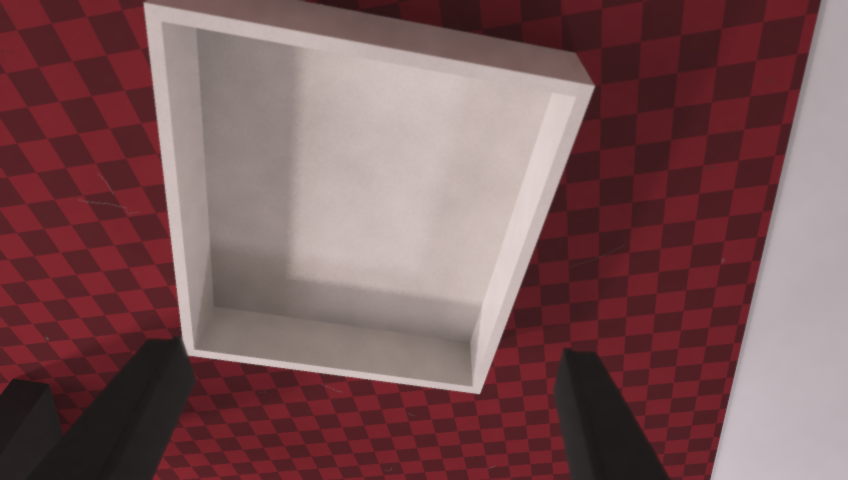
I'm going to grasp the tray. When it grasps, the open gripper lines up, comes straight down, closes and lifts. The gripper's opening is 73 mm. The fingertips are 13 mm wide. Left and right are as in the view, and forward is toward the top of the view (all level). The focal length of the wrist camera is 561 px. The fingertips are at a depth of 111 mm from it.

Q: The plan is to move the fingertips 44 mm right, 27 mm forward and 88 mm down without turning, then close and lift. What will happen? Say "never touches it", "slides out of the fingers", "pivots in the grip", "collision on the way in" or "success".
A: collision on the way in

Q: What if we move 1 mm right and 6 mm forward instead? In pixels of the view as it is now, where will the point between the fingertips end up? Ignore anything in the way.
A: (375, 341)

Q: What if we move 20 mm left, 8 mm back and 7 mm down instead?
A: (285, 360)

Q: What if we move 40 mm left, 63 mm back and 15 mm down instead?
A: (250, 469)

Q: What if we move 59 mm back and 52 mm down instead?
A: (397, 361)

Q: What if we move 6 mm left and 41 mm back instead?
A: (359, 476)

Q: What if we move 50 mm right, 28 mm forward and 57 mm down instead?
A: (587, 114)

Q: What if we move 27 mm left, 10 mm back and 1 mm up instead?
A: (247, 398)
